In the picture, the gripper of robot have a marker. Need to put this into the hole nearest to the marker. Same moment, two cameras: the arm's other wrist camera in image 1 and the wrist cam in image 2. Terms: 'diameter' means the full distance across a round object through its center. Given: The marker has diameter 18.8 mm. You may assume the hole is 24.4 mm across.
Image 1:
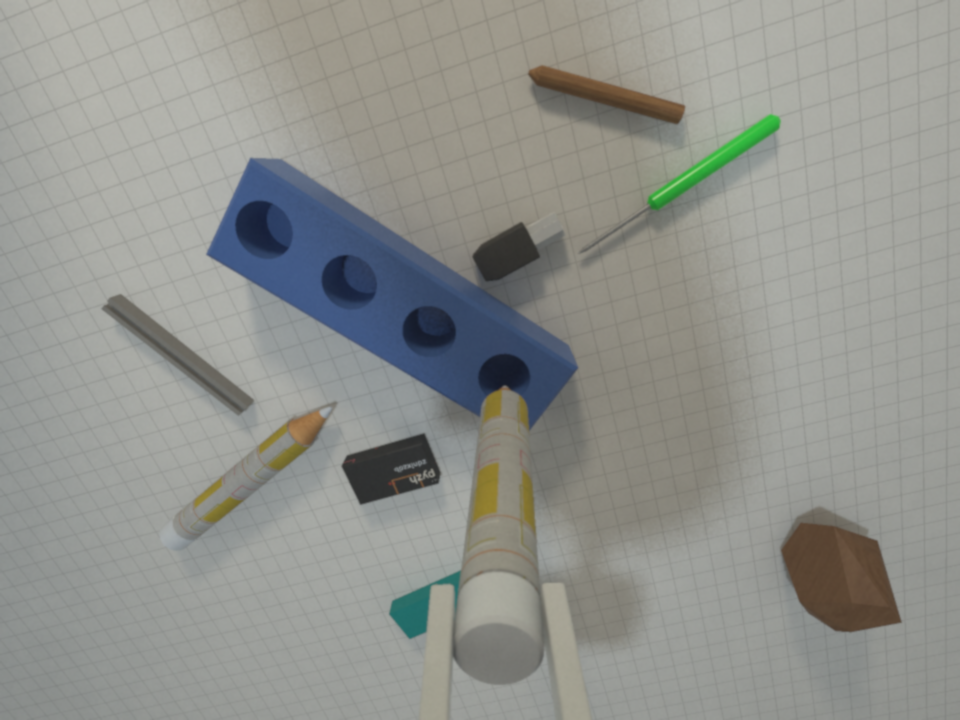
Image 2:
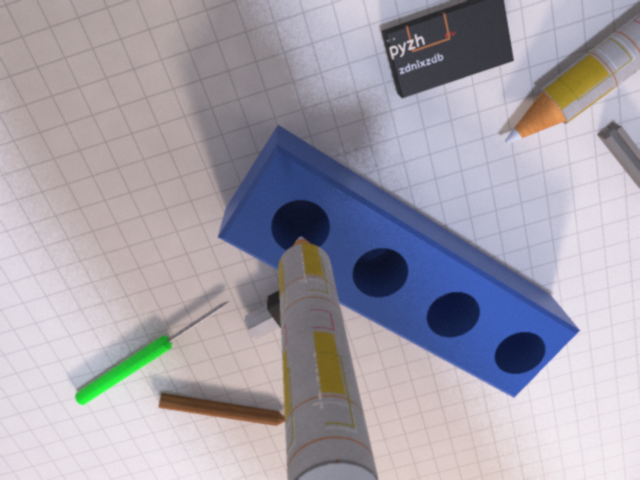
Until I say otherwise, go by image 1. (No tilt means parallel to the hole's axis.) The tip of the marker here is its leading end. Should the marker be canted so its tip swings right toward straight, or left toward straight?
Left
